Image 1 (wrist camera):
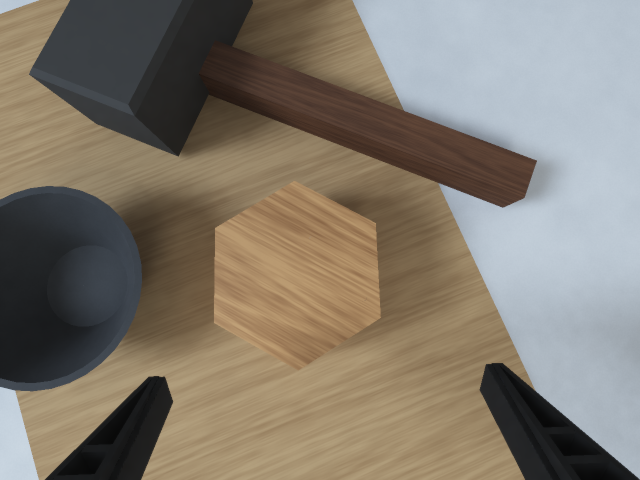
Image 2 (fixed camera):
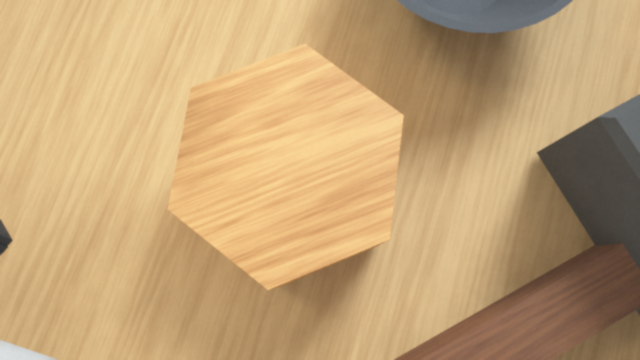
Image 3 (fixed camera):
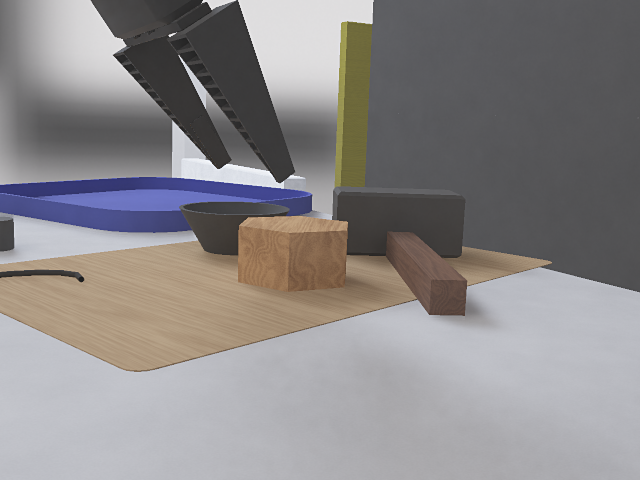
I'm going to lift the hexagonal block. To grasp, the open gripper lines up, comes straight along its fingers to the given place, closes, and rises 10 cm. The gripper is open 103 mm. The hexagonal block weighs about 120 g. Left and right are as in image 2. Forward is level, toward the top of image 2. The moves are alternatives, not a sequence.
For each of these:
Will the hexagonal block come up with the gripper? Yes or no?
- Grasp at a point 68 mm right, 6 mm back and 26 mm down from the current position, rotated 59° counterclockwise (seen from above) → No
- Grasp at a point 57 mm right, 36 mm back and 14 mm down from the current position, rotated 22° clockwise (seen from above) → No
